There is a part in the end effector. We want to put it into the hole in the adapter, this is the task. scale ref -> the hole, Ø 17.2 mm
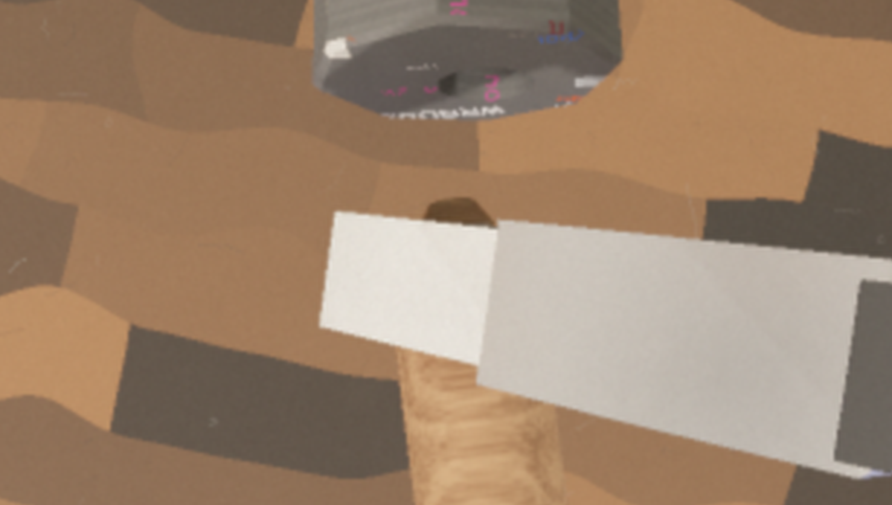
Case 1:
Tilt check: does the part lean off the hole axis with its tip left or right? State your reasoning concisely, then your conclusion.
Tip at (451, 204)
50 mm back along its center line: (489, 492)
If it were straight, that would be at (458, 494)
The difference has a component of 31.2 px right
At about 5.96 px/mm, that's 31.2 / 5.96 = 5.2 mm
Its back end leans asin(5.2 / 50) = 6° that way, so its tip points left
=> Left
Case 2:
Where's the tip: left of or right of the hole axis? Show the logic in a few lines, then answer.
Tip at (451, 204), hole at (486, 84)
Gap along the axis ≈ 19.5 mm
Pushed straight in, it lands at (449, 97)
Its miss has a component of 37.6 px left
Scale that way ≈ 5.71 px/mm
Offset = 37.6 / 5.71 = 6.6 mm
=> Left
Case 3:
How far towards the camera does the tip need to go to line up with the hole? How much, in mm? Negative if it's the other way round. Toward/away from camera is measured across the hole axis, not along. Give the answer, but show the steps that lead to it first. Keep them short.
Tip at (451, 204), hole at (486, 84)
Gap along the axis ≈ 19.5 mm
Pushed straight in, it lands at (449, 97)
Its miss has a component of 11.6 px farther from the camera
Scale that way ≈ 1.79 px/mm
Offset = 11.6 / 1.79 = 6.5 mm
=> 6.5
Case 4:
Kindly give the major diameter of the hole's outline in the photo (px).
99 px
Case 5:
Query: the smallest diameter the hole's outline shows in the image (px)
32 px
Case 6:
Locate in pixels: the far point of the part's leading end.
(452, 209)
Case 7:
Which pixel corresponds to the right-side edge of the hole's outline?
(535, 83)
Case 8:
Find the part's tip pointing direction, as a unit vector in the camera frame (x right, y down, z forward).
[-0.13, -0.97, 0.22]
